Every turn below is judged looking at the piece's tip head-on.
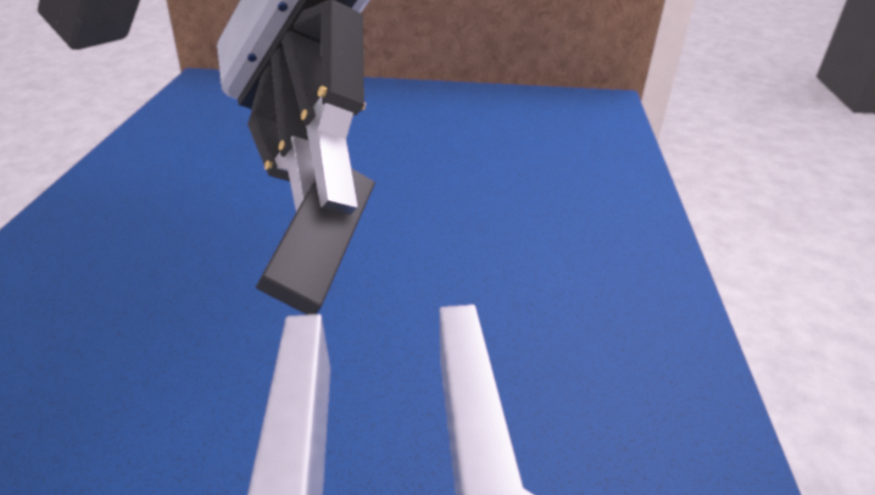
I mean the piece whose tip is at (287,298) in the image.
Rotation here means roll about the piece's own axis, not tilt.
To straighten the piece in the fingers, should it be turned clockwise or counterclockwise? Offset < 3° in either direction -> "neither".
clockwise
